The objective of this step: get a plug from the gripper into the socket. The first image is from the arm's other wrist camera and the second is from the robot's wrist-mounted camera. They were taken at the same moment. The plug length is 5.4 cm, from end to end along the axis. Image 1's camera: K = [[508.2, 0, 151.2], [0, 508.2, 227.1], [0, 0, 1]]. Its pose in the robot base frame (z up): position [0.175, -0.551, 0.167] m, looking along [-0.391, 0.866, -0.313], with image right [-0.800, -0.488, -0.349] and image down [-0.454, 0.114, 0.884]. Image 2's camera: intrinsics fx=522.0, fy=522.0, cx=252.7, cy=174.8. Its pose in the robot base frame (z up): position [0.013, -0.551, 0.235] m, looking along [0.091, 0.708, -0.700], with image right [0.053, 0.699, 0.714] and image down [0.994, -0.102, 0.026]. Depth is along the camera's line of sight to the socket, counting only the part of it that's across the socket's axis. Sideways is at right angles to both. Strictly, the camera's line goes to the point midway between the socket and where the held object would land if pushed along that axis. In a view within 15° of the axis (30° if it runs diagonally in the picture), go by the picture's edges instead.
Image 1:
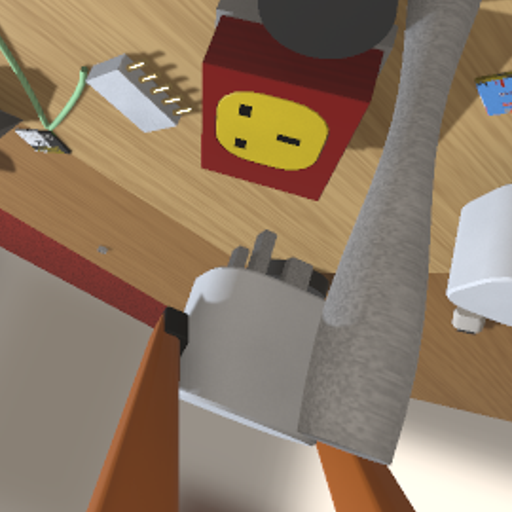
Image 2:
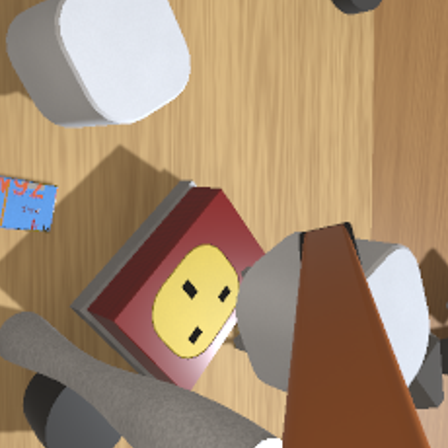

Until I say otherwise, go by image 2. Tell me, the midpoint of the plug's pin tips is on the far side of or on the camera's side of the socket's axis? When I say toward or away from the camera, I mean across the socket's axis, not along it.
Camera's side

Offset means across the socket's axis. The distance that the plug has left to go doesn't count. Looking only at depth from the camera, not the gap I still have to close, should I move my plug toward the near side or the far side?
Toward the far side.

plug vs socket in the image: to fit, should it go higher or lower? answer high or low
low

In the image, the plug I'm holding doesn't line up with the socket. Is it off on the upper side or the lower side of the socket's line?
upper

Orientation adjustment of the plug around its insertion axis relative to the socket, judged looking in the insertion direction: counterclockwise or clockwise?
counterclockwise

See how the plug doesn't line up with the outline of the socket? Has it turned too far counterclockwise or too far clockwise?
clockwise

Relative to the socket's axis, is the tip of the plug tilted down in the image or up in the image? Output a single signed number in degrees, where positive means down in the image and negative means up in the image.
0

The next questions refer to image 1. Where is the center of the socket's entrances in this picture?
(268, 134)

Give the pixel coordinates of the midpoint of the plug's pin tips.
(279, 252)

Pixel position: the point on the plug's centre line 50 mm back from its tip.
(234, 403)

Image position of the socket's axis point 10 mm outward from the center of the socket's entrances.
(260, 157)

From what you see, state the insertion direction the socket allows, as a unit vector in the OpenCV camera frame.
[0.35, -0.88, 0.31]

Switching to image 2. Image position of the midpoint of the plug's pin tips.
(252, 296)

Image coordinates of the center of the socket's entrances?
(199, 300)

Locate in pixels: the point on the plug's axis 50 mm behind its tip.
(378, 330)

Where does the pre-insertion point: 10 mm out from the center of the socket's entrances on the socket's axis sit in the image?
(214, 305)

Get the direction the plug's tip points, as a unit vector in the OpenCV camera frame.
[-0.71, -0.03, 0.70]

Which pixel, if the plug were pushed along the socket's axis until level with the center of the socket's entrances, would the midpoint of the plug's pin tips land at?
(178, 277)

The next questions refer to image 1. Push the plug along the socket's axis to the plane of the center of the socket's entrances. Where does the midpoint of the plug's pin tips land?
(311, 145)

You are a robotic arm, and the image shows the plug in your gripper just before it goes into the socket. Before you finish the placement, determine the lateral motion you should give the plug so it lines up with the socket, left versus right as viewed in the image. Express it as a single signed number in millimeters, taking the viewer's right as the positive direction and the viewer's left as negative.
-15.9 mm

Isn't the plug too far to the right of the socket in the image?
Yes
